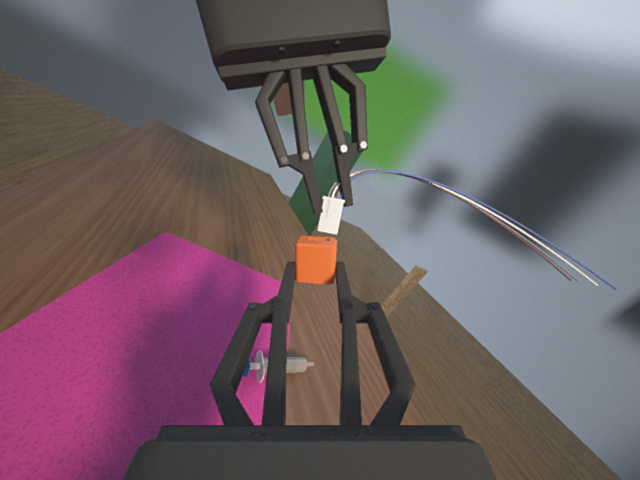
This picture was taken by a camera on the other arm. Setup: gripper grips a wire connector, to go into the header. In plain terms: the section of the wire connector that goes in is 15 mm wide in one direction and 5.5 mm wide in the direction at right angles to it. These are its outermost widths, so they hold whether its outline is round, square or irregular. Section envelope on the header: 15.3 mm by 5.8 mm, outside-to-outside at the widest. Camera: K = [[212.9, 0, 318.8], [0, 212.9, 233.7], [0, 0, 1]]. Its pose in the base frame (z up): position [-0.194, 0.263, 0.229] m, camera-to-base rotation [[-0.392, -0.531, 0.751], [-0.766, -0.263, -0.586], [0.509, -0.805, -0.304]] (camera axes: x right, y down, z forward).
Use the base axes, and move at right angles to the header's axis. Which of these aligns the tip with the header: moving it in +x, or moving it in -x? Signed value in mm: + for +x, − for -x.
-6.6
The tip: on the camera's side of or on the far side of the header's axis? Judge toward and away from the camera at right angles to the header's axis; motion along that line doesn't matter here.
Far side
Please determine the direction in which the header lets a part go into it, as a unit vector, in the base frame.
[-0.24, -0.42, -0.88]
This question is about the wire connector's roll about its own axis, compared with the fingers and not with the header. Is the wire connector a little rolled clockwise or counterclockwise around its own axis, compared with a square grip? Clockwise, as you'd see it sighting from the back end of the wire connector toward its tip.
Clockwise
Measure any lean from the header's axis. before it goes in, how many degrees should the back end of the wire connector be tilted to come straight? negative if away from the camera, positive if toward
+17.8°
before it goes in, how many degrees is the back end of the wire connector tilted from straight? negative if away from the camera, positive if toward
-17.8°
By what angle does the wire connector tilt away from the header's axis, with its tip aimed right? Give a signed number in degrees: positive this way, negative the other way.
-9.0
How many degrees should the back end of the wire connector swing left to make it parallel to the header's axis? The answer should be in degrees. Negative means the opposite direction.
+9.0
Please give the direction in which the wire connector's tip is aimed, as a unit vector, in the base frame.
[-0.42, -0.13, -0.90]
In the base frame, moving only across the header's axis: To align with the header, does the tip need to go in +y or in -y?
+y
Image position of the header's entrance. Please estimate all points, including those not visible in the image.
(319,239)
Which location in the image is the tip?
(327,232)
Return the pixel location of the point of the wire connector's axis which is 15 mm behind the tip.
(331,213)
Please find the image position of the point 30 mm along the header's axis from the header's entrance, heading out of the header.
(320,198)
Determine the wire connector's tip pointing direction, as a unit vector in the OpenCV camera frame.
[-0.19, 0.98, 0.03]
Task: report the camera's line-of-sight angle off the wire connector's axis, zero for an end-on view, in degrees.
89.1
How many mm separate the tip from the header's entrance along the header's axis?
1.8 mm
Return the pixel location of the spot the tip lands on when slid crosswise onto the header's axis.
(319,236)
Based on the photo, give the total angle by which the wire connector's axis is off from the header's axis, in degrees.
19.9
